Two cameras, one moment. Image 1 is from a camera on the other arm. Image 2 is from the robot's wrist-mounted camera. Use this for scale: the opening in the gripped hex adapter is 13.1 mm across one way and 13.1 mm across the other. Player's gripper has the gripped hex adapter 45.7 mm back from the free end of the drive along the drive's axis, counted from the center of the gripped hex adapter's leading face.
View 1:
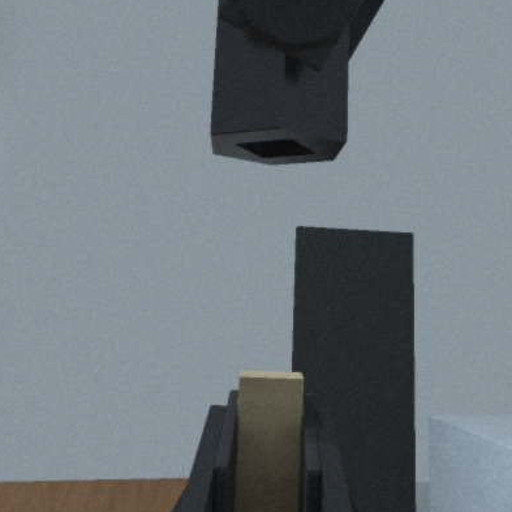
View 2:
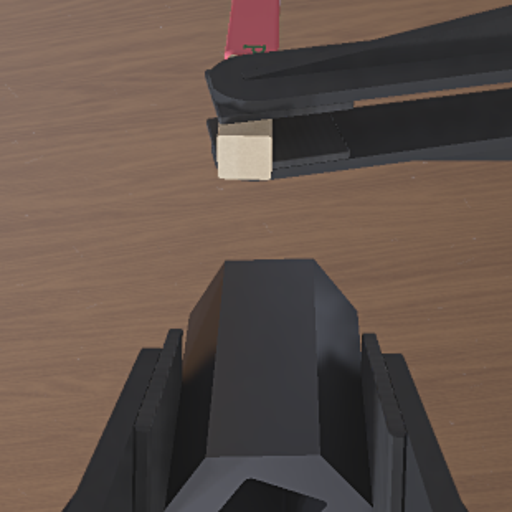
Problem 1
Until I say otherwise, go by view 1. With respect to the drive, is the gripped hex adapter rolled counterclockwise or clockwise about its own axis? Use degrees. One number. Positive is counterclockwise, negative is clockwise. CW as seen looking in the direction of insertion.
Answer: -26

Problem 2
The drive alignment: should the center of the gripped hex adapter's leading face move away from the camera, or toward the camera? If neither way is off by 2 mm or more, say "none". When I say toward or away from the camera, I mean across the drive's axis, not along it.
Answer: away

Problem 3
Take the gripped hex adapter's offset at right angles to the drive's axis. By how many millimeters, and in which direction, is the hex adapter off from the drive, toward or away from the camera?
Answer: 7.6 mm toward the camera
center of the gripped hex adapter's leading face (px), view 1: [276, 149]
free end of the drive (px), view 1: [271, 374]
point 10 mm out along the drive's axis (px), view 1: [273, 324]
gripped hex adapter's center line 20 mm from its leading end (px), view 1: [280, 58]
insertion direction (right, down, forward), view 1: [-0.03, 0.98, -0.20]
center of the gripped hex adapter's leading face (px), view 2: [273, 311]
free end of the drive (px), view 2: [244, 157]
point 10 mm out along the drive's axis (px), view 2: [242, 185]
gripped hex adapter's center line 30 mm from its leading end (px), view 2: [269, 463]
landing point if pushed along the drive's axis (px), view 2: [276, 161]
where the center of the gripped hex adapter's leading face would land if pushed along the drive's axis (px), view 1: [267, 378]
